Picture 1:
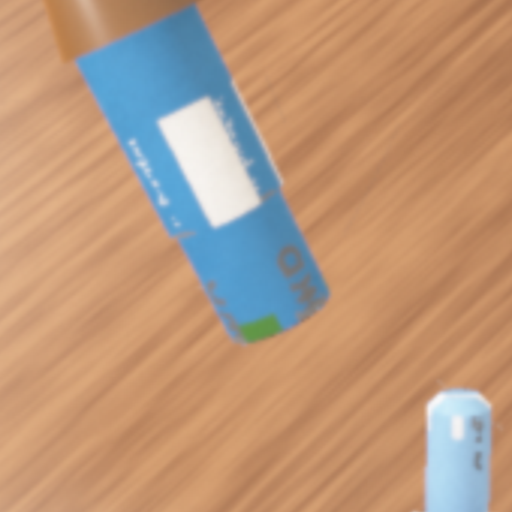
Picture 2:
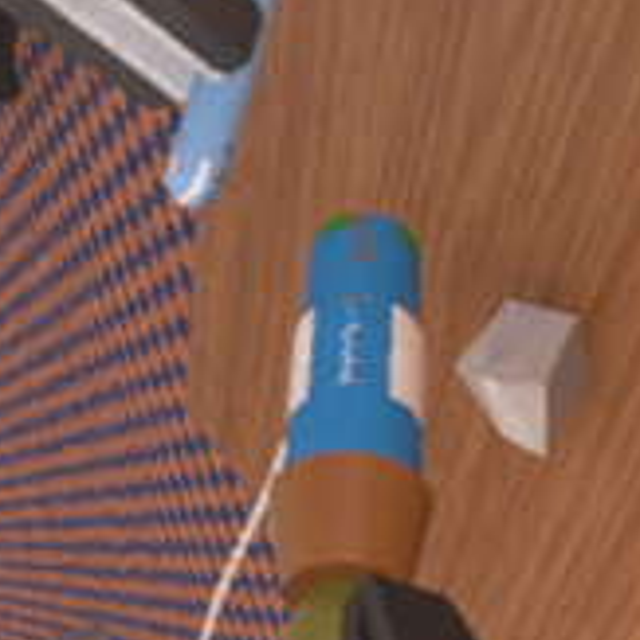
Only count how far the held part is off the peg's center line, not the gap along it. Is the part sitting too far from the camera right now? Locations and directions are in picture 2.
No
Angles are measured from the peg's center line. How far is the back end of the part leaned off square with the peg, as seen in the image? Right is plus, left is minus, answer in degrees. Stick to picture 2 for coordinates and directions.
6°
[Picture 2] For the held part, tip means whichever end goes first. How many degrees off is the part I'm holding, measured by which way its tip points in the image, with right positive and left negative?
-6°
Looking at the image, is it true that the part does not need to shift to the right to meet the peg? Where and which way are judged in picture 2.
Yes
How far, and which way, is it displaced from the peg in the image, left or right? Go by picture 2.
23.1 mm right
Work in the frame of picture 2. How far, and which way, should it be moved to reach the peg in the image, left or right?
23.1 mm left
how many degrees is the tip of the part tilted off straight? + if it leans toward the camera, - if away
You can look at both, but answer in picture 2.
-25°
